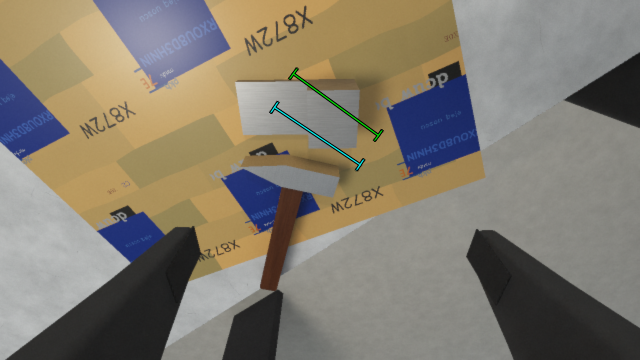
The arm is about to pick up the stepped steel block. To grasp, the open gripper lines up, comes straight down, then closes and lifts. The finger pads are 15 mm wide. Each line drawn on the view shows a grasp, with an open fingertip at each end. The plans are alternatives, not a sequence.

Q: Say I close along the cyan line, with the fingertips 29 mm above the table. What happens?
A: It slips out as the fingers close.

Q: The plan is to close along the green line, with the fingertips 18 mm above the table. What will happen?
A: It swings in the fingers, since they grip too far from its center of mass.
